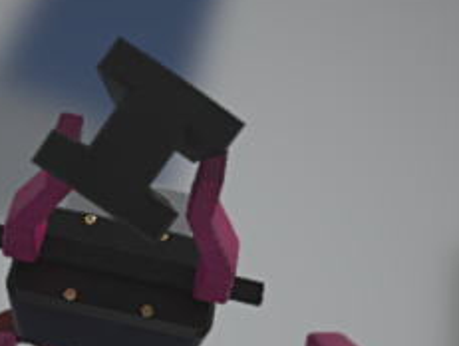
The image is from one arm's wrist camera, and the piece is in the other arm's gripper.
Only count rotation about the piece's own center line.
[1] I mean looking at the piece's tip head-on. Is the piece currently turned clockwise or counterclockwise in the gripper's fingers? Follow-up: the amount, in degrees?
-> Clockwise, 22°
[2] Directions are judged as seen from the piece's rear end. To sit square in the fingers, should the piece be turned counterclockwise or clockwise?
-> Clockwise
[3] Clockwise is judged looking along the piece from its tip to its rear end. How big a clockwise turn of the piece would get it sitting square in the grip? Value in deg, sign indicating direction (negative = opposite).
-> -22
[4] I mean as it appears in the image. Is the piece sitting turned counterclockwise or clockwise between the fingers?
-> Clockwise
